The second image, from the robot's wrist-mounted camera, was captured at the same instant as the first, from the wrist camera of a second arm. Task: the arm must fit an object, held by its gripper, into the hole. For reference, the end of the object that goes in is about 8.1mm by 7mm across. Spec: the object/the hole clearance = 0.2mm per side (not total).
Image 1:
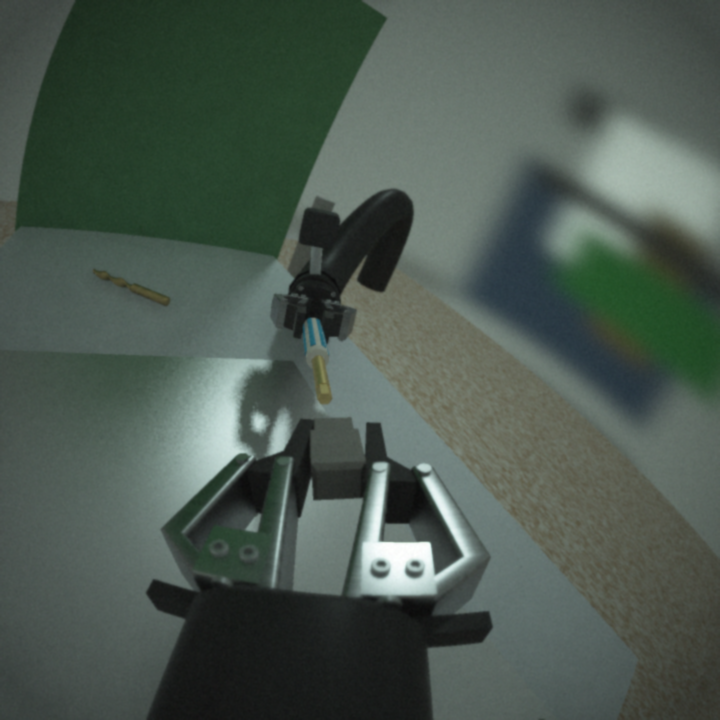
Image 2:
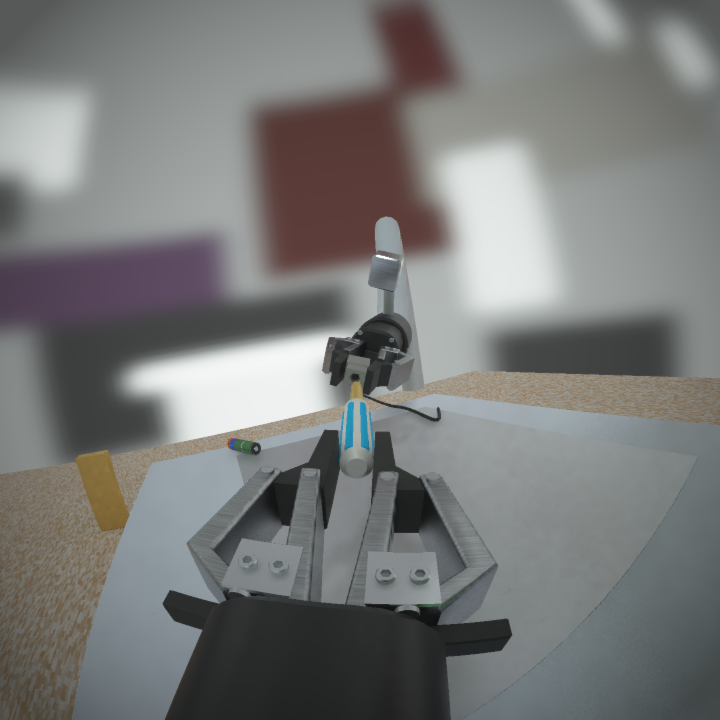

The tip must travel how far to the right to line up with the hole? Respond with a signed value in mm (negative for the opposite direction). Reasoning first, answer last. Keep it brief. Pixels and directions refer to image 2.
Tip at [356, 386], hole at [354, 378]
Gap along the axis ≈ 25.9 mm
Pushed straight in, it lands at [358, 375]
Its miss has a component of 3.2 px to the right
Scale that way ≈ 1.25 px/mm
Offset = 3.2 / 1.25 = 2.6 mm
Answer: -2.6

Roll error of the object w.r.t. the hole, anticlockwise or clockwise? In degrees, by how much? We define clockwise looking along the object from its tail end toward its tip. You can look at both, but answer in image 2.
Anticlockwise, 2°

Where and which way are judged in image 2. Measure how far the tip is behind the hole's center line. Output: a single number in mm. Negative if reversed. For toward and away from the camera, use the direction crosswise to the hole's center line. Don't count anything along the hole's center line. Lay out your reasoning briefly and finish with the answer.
Image 2: tip at [356, 386], hole at [354, 378]
Image 1: tip at [324, 399], hole at [332, 431]
Let g be the gap along the axis, d the offset away from image 2's camera, and s the offset to the right in image 2
s ≈ 2.5 mm
In image 2 it looks 5.3 mm out along the axis: 0.33 g + 0.94 d - 0.01 s = 5.3
In image 1 it looks 16.8 mm out along the axis: 0.53 g - 0.85 d + 0.06 s = 16.8
Solving: g = 25.9 mm, d = -3.4 mm
Answer: -3.4

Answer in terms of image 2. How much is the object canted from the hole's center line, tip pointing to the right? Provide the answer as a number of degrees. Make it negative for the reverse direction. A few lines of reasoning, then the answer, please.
Tip at [356, 386]
50 mm back along its center line: [356, 410]
If it were straight, that would be at [350, 414]
The difference has a component of 4.8 px to the right
At about 1.69 px/mm, that's 4.8 / 1.69 = 2.8 mm
Its tail end leans asin(2.8 / 50) = 3° that way, so its tip points to the left
Answer: -3

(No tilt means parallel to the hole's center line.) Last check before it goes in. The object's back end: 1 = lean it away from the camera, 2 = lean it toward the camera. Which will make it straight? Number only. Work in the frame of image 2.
1

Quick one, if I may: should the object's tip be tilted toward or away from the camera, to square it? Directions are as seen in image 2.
Toward
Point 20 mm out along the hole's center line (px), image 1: [330, 410]
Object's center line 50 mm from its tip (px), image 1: [317, 359]
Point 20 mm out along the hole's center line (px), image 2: [352, 386]
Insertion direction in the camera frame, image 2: [0.06, -0.27, 0.96]
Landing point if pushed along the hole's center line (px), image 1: [326, 425]

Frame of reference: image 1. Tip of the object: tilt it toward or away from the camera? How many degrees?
Toward, 5°

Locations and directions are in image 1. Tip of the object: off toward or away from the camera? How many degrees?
Away, 5°
